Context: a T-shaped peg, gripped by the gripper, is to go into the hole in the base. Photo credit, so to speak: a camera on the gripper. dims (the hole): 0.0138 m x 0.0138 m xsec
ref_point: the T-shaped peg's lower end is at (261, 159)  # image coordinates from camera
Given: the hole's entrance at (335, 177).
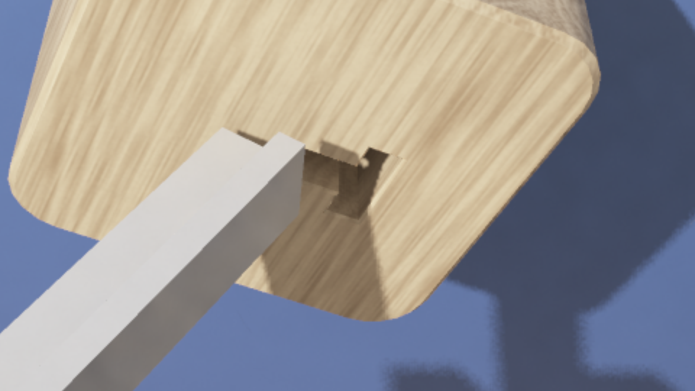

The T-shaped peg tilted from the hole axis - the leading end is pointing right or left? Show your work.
Leading end at (261, 159)
30 mm back along its center line: (119, 300)
If it were straight, that would be at (249, 342)
The difference has a component of 133.9 px left
At about 8.52 px/mm, that's 133.9 / 8.52 = 15.7 mm
Its tail end leans asin(15.7 / 30) = 32° that way, so its leading end points right
Answer: right
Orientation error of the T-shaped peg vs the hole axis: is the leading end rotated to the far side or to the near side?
far side
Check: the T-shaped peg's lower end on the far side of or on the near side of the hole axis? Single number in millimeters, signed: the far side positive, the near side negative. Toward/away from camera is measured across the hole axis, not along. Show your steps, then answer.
Leading end at (261, 159), hole at (335, 177)
Gap along the axis ≈ 5.7 mm
Pushed straight in, it lands at (263, 130)
Its miss has a component of 44.6 px to the near side
Scale that way ≈ 5.21 px/mm
Offset = 44.6 / 5.21 = 8.6 mm
Answer: -8.6
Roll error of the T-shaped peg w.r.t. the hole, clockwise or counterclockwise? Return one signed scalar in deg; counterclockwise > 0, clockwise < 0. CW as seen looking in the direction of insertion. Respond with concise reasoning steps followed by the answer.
Across its leading end, its midline runs from (221, 140) to (302, 180)
Matched to the hole, that would run from (224, 128) to (298, 191)
So it's rolled about 21° counterclockwise
Answer: 21
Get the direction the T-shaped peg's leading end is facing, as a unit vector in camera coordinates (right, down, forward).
[0.59, -0.55, 0.59]
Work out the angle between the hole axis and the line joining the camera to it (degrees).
45°
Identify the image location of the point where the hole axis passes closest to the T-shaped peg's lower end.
(335, 207)
